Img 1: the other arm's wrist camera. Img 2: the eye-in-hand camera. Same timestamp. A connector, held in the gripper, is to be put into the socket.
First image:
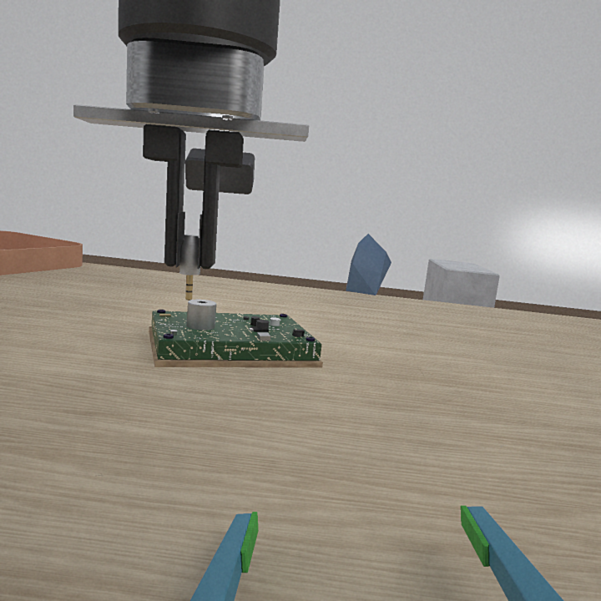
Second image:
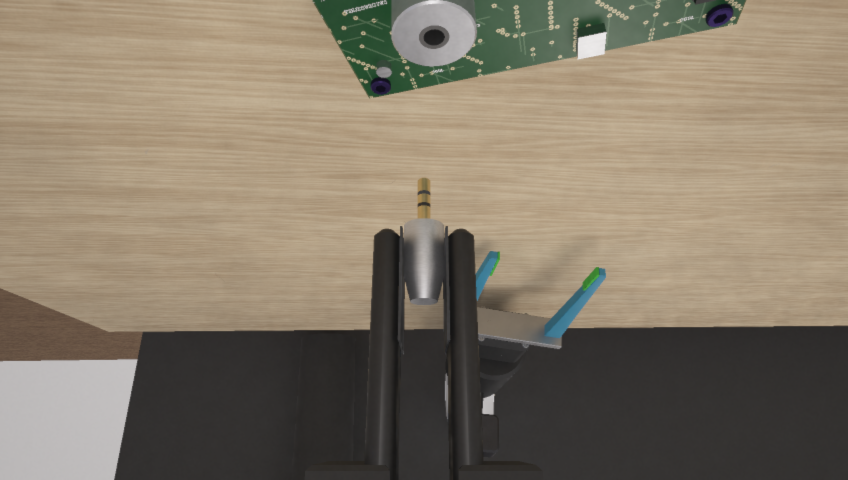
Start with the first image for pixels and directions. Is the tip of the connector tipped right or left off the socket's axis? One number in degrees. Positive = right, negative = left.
1
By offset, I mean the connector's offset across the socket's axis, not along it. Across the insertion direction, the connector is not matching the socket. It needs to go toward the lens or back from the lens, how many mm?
Back from the lens, 40.5 mm.
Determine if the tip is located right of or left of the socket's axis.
Left
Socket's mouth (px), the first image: (202, 302)
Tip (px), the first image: (188, 299)
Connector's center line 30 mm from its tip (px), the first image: (191, 242)
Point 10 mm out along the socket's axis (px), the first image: (203, 285)
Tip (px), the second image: (423, 179)
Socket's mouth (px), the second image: (434, 37)
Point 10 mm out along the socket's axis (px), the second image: (435, 77)
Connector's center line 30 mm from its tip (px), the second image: (423, 285)
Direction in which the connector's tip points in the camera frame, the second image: [0.00, -0.92, 0.38]
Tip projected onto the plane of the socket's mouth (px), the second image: (423, 150)
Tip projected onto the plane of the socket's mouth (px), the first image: (187, 317)
